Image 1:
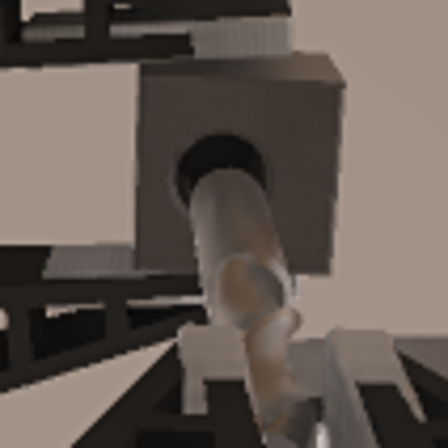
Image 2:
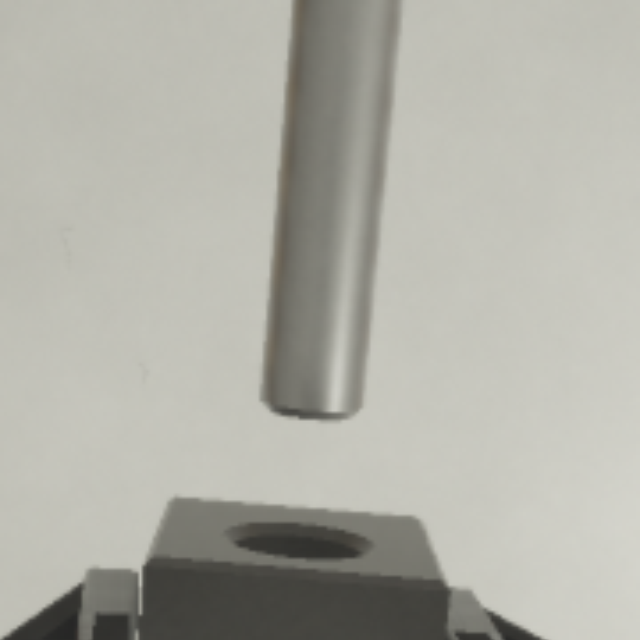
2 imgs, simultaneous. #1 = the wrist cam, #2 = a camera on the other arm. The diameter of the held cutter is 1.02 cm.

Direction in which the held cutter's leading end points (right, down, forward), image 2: [-0.07, 0.96, 0.25]
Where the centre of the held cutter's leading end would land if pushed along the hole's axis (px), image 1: [221, 180]
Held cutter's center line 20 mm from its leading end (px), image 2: [329, 203]
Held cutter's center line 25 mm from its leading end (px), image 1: [239, 255]
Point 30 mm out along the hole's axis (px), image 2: [326, 233]

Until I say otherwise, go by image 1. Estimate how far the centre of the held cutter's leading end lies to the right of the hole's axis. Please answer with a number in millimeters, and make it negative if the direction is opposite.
0.0

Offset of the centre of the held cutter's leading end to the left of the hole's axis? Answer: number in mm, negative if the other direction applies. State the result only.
0.0
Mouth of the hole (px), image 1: [221, 180]
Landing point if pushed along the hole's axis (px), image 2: [298, 540]

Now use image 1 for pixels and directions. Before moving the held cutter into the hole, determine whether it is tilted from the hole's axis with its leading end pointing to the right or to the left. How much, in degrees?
0°

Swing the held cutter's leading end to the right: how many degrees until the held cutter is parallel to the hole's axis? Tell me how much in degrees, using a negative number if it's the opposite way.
0
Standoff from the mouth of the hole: 12.7 mm
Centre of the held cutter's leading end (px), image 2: [310, 413]
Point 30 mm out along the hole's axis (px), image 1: [235, 237]
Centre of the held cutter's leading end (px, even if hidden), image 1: [227, 203]
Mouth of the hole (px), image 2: [298, 540]
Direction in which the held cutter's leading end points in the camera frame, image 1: [-0.04, -0.36, 0.93]

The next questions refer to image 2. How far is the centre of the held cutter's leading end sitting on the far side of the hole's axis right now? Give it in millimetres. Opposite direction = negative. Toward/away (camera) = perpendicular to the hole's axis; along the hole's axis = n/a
0.0
